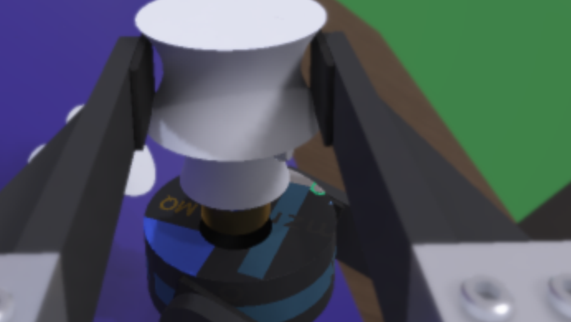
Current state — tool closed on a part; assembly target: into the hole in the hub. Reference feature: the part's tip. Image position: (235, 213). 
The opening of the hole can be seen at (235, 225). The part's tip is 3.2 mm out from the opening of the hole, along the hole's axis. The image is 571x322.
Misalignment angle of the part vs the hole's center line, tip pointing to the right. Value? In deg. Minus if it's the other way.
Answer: 0
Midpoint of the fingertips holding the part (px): (231, 59)
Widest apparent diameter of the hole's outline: 73 px
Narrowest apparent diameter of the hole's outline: 47 px
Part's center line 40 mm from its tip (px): (231, 46)
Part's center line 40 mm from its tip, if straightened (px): (231, 46)
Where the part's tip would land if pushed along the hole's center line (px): (235, 225)
